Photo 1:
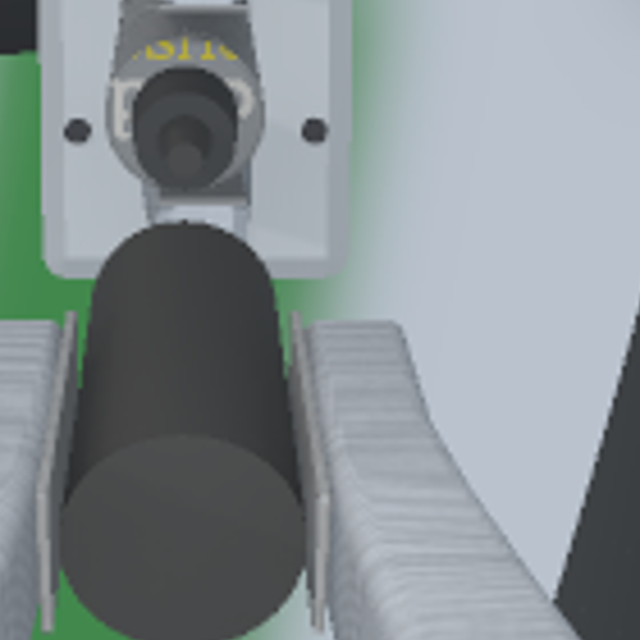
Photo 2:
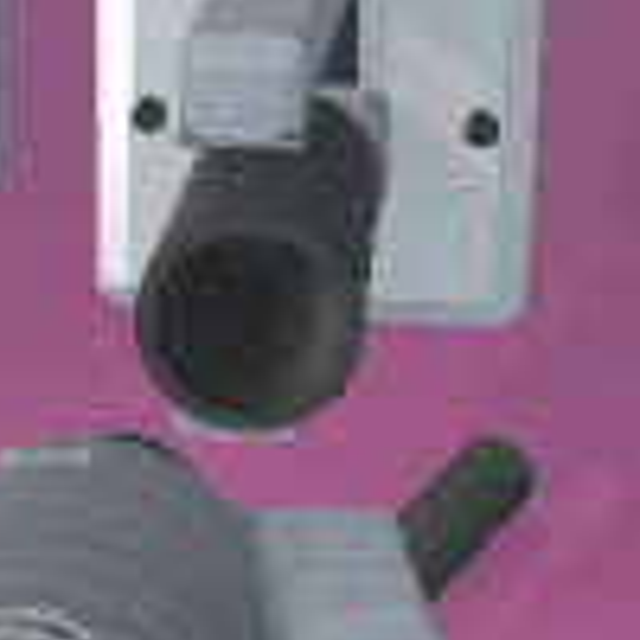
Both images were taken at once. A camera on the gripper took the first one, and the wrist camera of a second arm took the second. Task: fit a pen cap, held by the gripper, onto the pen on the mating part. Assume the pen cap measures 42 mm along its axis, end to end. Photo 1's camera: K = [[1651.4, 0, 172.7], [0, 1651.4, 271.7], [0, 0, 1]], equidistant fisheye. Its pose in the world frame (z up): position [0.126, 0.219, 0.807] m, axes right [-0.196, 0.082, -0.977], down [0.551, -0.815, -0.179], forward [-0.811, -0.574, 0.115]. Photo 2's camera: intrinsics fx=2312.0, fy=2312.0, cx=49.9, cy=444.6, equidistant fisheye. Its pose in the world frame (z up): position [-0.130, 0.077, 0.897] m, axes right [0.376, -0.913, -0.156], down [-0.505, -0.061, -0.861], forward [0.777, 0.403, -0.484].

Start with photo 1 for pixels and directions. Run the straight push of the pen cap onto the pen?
Not yet. Shift the pen cap 4.4 mm closer to the camera. Then slide it straight on.
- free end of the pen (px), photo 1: (185, 160)
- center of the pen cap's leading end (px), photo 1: (183, 306)
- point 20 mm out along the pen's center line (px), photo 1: (185, 222)
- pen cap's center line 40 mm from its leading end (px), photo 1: (183, 530)
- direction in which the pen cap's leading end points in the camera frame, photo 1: [0.01, -0.36, 0.93]
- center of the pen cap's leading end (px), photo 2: (247, 325)
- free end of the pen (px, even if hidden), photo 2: (131, 480)
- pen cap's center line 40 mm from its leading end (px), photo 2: (285, 186)
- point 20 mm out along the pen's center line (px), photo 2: (170, 371)
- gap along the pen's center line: 30.3 mm
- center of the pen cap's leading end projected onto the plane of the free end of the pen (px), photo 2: (204, 483)
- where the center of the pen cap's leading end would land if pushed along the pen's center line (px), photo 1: (183, 199)
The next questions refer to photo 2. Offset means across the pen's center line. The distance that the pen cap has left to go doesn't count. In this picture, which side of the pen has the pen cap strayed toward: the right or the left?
It has strayed toward the right.
